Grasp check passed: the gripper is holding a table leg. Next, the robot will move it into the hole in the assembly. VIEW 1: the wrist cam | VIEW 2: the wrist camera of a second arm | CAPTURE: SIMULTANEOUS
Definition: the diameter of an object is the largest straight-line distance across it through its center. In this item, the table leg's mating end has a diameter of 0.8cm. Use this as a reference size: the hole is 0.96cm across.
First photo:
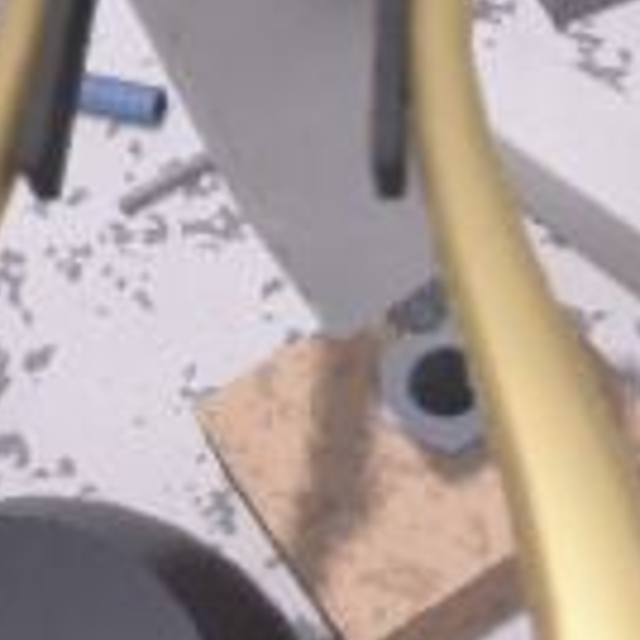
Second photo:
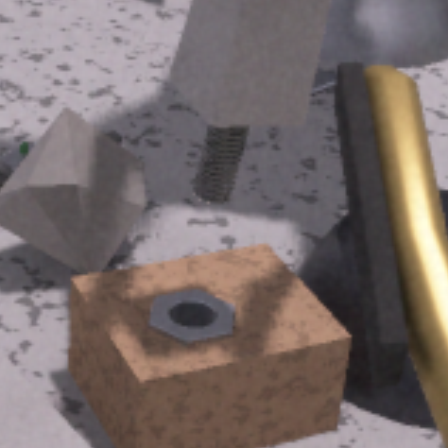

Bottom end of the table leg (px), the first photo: (419, 305)
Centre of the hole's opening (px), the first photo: (447, 380)
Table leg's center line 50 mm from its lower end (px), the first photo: (277, 31)
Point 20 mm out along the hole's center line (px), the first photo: (435, 304)
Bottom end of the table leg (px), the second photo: (211, 194)
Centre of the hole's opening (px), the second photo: (192, 313)
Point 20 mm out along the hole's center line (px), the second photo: (199, 227)
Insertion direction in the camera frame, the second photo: [-0.05, 0.89, 0.45]
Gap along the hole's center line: 25.8 mm
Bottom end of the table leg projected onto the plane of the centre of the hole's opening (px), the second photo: (201, 305)
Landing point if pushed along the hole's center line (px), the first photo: (436, 404)
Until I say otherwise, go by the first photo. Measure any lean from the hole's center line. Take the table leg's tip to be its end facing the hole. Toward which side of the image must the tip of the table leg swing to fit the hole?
Left
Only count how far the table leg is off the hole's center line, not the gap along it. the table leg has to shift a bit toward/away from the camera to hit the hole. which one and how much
away, 3.0 mm
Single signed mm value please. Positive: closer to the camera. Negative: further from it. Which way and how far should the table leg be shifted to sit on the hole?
-3.0
